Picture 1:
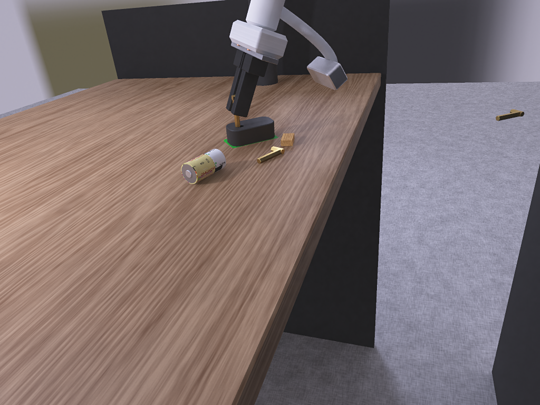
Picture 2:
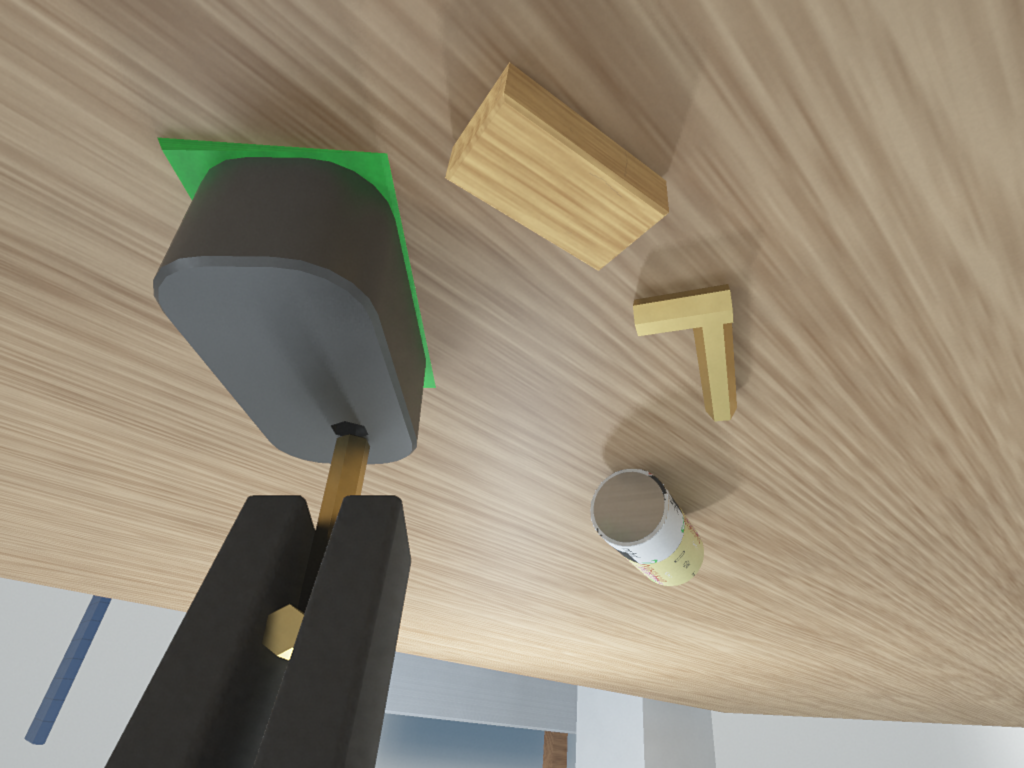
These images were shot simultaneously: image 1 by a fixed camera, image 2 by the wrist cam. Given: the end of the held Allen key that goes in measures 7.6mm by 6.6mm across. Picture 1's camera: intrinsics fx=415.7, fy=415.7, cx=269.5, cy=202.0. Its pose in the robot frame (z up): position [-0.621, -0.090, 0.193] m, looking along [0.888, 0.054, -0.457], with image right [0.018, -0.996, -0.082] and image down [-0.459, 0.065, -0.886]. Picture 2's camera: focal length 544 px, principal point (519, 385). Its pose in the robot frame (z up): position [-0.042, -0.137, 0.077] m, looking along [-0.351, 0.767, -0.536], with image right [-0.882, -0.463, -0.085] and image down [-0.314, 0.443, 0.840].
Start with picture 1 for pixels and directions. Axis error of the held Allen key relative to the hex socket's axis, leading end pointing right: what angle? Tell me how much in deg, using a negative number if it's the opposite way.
0
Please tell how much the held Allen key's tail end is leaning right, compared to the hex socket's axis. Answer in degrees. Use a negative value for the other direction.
0
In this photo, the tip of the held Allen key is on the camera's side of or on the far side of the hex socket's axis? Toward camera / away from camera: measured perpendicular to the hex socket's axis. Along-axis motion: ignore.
Camera's side
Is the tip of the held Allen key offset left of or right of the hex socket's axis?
Left
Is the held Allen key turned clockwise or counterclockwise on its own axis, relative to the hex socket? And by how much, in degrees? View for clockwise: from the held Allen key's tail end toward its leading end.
0°
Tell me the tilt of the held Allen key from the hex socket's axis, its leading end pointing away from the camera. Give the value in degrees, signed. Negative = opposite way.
-1
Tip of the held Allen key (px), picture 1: (237, 126)
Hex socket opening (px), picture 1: (240, 126)
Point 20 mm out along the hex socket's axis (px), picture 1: (239, 112)
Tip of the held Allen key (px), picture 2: (354, 440)
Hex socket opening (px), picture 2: (349, 430)
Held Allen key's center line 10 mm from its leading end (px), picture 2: (345, 482)
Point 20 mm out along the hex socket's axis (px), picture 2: (332, 520)
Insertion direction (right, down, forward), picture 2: [0.00, -0.84, 0.54]
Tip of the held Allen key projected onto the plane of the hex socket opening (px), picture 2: (354, 439)
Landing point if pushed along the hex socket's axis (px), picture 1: (237, 126)
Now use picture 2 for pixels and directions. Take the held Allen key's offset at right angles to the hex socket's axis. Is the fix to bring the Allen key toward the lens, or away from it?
Toward the lens, 4.3 mm.
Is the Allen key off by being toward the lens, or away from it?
Away from the lens, 4.3 mm.
